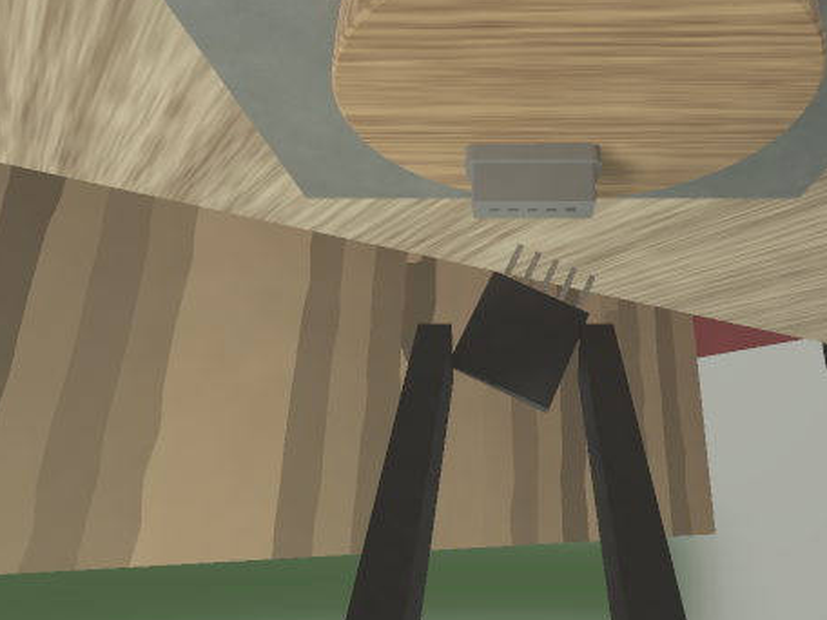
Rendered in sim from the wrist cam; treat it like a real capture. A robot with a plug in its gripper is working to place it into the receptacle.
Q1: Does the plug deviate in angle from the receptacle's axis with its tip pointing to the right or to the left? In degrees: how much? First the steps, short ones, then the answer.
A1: Tip at [556, 260]
30 mm back along its center line: [507, 366]
If it were straight, that would be at [559, 378]
The difference has a component of 51.5 px to the left
At about 4.09 px/mm, that's 51.5 / 4.09 = 12.6 mm
Its rear end leans asin(12.6 / 30) = 25° that way, so its tip points to the right
So: Right, 25 degrees
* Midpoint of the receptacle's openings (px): [533, 210]
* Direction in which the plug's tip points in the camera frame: [0.42, -0.83, 0.37]
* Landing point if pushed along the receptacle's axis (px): [555, 213]
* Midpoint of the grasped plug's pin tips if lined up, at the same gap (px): [533, 258]
